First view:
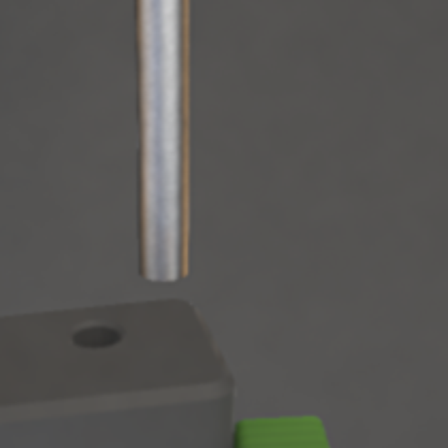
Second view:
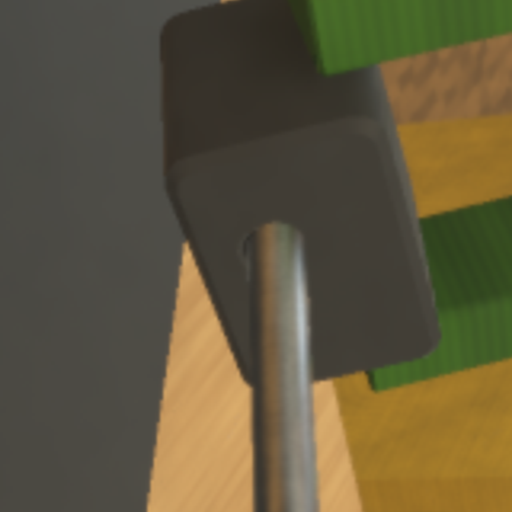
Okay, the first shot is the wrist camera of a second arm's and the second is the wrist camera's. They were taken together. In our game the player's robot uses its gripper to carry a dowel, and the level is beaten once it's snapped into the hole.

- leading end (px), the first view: (163,271)
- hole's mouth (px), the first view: (96,333)
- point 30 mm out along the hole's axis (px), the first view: (83,81)
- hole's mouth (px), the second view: (270,250)
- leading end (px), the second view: (276,244)
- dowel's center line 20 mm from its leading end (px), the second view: (281,390)
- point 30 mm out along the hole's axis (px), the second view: (291,467)
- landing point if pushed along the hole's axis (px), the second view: (271,191)
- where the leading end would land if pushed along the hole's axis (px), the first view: (164,335)
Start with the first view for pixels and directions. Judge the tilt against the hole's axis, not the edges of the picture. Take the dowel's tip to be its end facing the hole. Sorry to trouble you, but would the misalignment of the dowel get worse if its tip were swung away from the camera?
No
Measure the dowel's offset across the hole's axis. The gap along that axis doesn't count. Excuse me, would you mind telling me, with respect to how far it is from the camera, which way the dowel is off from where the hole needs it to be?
Too near the camera
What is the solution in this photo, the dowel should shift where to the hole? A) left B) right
A
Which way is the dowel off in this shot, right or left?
It's off to the right.
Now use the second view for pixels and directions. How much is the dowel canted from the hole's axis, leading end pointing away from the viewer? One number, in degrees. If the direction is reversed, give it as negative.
1.0
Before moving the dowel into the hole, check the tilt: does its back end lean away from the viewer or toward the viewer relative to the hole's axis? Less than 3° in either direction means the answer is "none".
none
